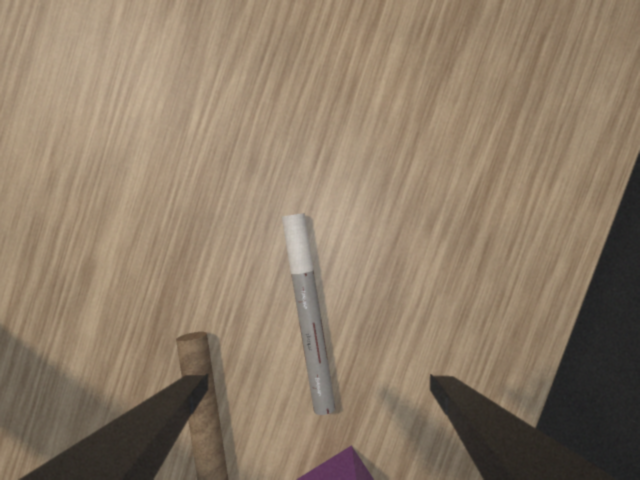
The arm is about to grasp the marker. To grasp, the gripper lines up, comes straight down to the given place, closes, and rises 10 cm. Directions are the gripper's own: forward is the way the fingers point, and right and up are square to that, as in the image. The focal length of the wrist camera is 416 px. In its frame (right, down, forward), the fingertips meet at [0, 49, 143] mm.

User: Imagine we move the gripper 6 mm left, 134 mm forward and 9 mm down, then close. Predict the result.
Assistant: The fingers miss it, and close on air.

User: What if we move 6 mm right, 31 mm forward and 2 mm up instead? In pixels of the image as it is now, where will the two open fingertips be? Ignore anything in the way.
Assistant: [243, 347] and [424, 347]

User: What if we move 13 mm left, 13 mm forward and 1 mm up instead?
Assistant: [184, 365] and [386, 366]

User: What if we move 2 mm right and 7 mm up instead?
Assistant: [213, 362] and [435, 362]

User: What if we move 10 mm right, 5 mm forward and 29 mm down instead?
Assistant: [241, 454] and [452, 455]

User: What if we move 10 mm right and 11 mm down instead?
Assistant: [236, 412] and [456, 412]

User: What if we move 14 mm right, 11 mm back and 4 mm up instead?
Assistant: [243, 383] and [483, 383]
